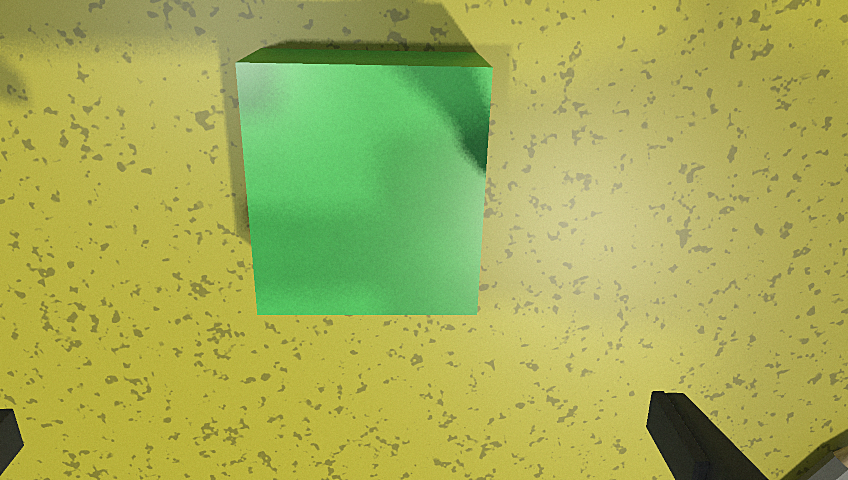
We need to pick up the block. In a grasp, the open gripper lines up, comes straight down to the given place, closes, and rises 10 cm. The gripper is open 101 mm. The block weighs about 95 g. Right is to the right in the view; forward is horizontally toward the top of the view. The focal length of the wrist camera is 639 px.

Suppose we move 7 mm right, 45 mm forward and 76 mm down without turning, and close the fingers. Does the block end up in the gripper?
Yes

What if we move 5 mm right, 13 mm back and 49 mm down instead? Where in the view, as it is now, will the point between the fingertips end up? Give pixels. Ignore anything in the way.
(378, 330)

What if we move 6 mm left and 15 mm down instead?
(313, 363)

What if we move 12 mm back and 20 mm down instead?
(350, 404)

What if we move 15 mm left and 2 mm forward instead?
(243, 410)

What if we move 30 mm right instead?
(522, 411)

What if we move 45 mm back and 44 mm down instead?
(362, 451)

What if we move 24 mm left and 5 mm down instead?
(200, 401)

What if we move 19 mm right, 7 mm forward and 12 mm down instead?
(451, 339)
